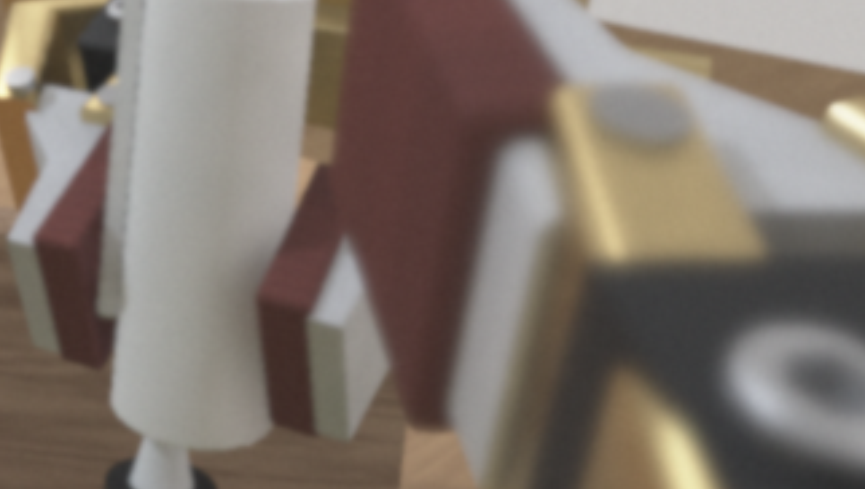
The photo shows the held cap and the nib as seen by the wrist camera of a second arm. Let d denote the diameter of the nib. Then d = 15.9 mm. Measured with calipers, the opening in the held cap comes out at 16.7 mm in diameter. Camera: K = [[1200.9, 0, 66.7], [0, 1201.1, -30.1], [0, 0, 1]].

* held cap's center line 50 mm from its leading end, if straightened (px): (225, 14)
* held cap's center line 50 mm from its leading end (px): (227, 16)
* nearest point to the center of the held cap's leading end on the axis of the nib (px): (168, 402)

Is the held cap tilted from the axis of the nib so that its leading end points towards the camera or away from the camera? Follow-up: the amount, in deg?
away, 2°

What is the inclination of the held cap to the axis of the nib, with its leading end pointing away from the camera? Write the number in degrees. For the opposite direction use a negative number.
2

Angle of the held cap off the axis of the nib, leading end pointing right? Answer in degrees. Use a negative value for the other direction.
0

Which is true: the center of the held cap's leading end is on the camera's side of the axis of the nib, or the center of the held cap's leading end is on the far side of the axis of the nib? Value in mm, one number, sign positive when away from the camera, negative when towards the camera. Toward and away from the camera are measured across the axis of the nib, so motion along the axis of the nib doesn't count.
-1.2

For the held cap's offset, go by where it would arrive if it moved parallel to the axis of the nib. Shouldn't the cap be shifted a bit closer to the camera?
No
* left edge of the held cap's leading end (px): (111, 399)
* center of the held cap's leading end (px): (191, 409)
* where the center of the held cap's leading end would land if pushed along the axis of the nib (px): (189, 438)
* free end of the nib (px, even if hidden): (165, 431)

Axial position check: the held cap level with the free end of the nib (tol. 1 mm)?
no
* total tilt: 2°
